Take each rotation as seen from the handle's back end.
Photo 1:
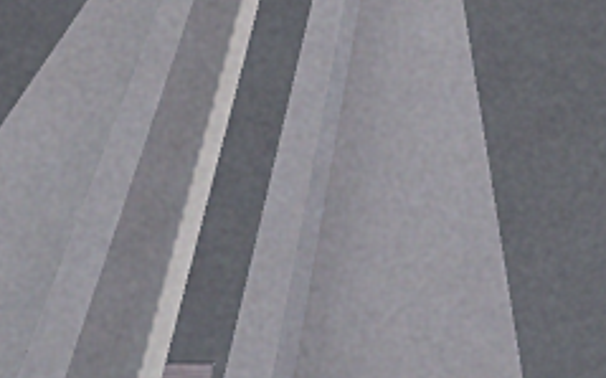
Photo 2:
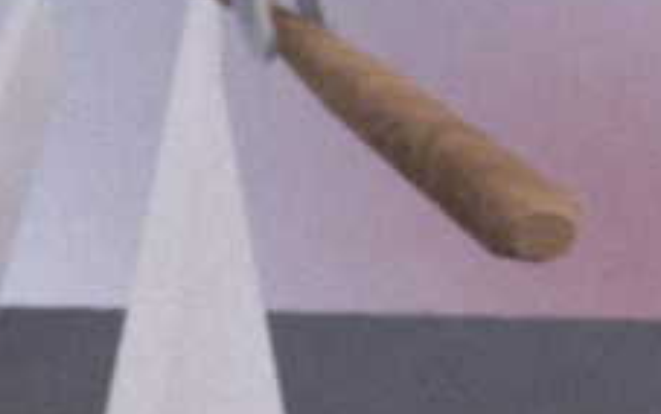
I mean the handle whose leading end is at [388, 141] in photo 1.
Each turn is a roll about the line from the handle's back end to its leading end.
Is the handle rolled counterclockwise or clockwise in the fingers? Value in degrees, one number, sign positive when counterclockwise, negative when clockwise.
29.5

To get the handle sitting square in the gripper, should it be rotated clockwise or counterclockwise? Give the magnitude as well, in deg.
29.5° clockwise
